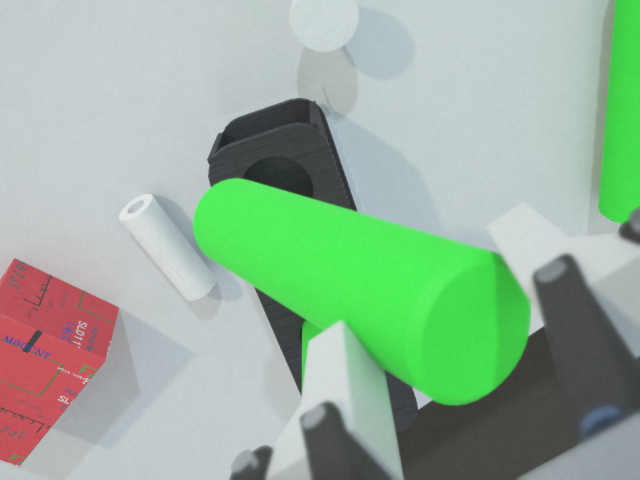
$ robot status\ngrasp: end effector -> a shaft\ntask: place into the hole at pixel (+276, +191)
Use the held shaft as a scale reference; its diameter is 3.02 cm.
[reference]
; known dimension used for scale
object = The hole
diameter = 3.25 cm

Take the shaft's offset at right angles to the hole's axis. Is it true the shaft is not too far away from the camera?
Yes
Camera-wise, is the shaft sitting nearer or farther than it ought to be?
nearer
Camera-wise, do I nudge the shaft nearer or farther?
farther
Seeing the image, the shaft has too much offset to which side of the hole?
The left
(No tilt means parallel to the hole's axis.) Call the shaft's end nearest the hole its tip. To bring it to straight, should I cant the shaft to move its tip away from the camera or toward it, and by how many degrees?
Tip toward the camera, 17.3°
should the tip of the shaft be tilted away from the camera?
no
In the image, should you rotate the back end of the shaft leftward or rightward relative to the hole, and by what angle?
Leftward, 24.3°
